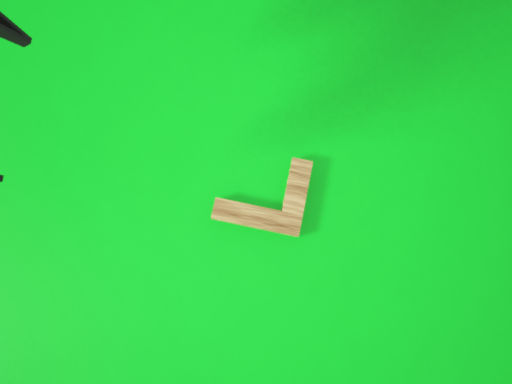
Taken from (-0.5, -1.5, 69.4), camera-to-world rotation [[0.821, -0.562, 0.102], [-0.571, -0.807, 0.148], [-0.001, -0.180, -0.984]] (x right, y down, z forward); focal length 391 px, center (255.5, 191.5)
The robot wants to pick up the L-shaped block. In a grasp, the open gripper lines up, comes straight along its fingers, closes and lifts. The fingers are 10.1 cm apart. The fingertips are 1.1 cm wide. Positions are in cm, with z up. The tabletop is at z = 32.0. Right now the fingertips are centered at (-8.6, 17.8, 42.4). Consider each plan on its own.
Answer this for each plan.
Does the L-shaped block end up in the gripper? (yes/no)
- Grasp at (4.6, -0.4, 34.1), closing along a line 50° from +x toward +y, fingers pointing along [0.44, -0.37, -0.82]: no
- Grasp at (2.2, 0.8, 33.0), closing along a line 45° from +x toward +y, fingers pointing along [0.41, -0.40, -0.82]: yes
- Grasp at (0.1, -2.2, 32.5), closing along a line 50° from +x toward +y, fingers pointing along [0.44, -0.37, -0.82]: no
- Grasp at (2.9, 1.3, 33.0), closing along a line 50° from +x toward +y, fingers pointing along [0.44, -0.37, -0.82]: yes
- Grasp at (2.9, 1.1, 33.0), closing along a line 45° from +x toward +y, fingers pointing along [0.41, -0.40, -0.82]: yes
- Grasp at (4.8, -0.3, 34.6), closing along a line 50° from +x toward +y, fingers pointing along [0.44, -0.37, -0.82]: no
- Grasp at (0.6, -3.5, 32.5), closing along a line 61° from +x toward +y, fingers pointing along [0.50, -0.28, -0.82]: no
